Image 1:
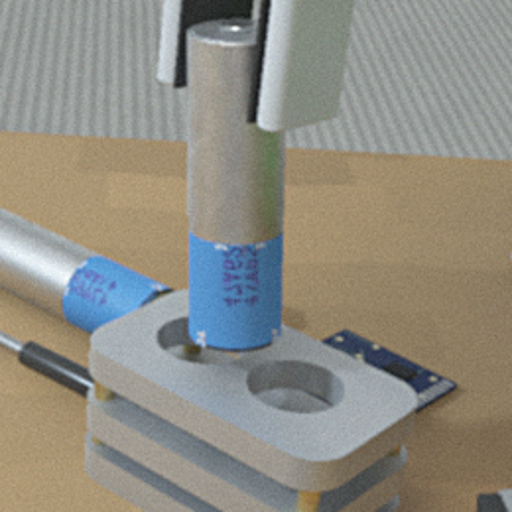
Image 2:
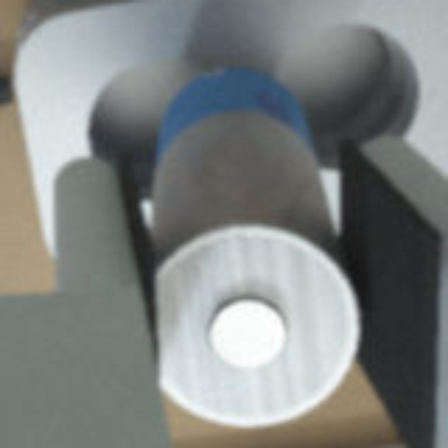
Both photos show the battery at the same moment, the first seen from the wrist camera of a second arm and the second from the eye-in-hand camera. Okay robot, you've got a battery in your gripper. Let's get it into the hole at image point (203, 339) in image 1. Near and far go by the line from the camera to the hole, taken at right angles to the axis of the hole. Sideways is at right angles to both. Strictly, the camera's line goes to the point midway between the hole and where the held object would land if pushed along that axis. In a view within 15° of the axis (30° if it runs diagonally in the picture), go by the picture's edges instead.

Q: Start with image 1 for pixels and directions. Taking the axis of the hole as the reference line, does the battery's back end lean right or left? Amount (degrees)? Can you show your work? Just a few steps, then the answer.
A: Tip at (235, 333)
50 mm back along its center line: (236, 122)
If it were straight, that would be at (257, 129)
The difference has a component of 21.2 px left
At about 4.7 px/mm, that's 21.2 / 4.7 = 4.5 mm
Its back end leans asin(4.5 / 50) = 5° that way, so its tip points right
Final answer: Left, 5°
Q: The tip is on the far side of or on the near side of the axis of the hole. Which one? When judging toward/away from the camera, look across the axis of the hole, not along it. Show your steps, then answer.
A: Image 1: tip at (235, 333), hole at (203, 339)
Image 2: tip at (233, 137), hole at (161, 132)
Let g be the gap along the axis, d the offset away from image 1's camera, and s the offset to the right in image 1
s ≈ 7.2 mm
In image 1 it looks 2.1 mm out along the axis: 0.86 g + 0.5 d - 0.01 s = 2.1
In image 2 it looks 4.3 mm out along the axis: 0.26 g - 0.86 d - 0.44 s = 4.3
Solving: g = 6.4 mm, d = -6.7 mm
Final answer: Near side
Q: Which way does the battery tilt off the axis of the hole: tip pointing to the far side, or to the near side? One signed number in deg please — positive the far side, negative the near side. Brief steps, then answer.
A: Tip at (235, 333)
50 mm back along its center line: (236, 122)
If it were straight, that would be at (257, 129)
The difference has a component of 6.5 px to the far side
At about 1.76 px/mm, that's 6.5 / 1.76 = 3.7 mm
Its back end leans asin(3.7 / 50) = 4° that way, so its tip points to the near side
Final answer: -4
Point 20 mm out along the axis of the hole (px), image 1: (211, 263)
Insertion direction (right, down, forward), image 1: [-0.08, 0.87, 0.49]
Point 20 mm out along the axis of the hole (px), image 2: (174, 167)
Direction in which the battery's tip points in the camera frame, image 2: [0.15, -0.34, 0.93]
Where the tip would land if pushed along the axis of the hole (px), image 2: (227, 127)
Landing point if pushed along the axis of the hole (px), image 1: (232, 357)
